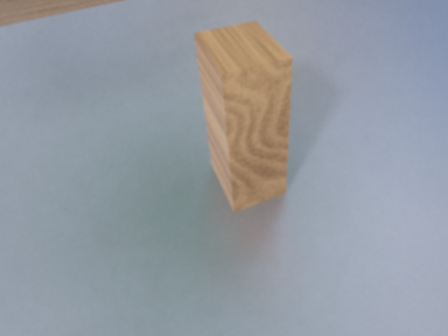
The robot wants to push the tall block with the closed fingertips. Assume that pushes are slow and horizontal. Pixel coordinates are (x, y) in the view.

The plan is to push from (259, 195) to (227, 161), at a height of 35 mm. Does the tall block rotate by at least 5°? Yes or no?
Yes
